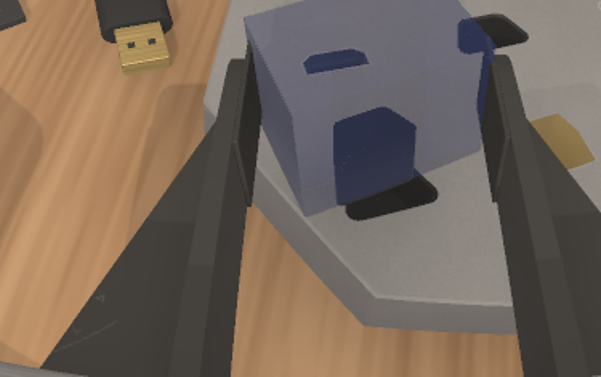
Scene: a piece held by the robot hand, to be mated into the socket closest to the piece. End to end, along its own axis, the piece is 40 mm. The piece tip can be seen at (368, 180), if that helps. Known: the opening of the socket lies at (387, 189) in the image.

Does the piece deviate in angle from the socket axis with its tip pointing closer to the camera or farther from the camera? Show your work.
Tip at (368, 180)
30 mm back along its center line: (367, 76)
If it were straight, that would be at (393, 90)
The difference has a component of 7.6 px farther from the camera
At about 4.6 px/mm, that's 7.6 / 4.6 = 1.7 mm
Its tail end leans asin(1.7 / 30) = 3° that way, so its tip points closer to the camera
=> closer
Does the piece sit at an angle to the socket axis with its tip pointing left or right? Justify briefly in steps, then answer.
Tip at (368, 180)
30 mm back along its center line: (367, 76)
If it were straight, that would be at (393, 90)
The difference has a component of 29.2 px left
At about 5.95 px/mm, that's 29.2 / 5.95 = 4.9 mm
Its tail end leans asin(4.9 / 30) = 9° that way, so its tip points right
=> right
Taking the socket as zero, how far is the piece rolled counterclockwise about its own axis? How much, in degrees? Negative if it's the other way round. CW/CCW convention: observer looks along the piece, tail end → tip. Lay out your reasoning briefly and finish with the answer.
Across its tip, its midline runs from (333, 192) to (402, 167)
Matched to the socket, that would run from (332, 190) to (404, 169)
So it's rolled about 5° counterclockwise
=> 5
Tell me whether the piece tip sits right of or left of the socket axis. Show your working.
Tip at (368, 180), socket at (387, 189)
Gap along the axis ≈ 1.7 mm
Pushed straight in, it lands at (367, 184)
Its miss has a component of 20.3 px left
Scale that way ≈ 5.02 px/mm
Offset = 20.3 / 5.02 = 4.0 mm
=> left
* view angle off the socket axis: 31°
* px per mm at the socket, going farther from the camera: 4.2
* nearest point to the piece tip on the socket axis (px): (388, 185)
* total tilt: 10°
